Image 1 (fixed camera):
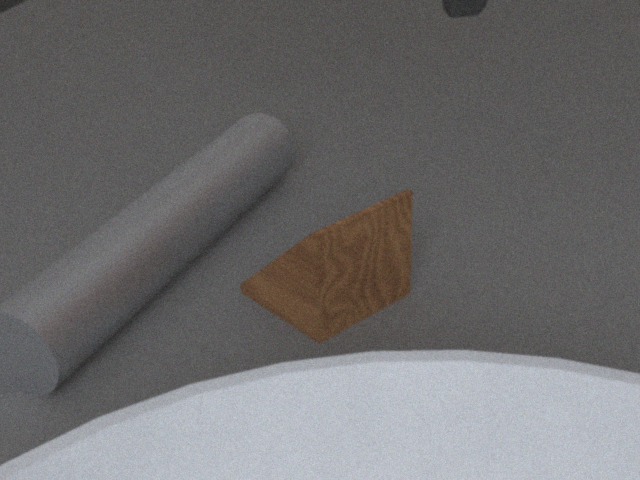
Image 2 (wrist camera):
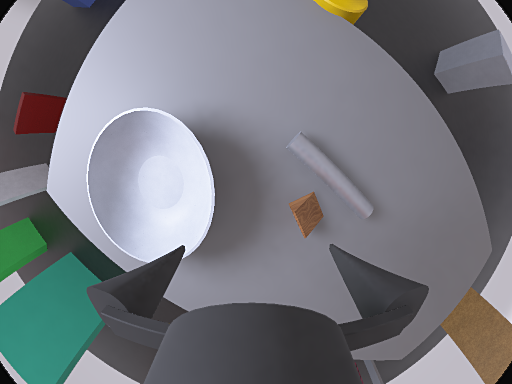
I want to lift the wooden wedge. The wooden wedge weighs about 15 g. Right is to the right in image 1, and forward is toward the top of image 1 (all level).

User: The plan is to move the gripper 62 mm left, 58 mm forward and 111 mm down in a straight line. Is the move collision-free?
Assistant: Yes
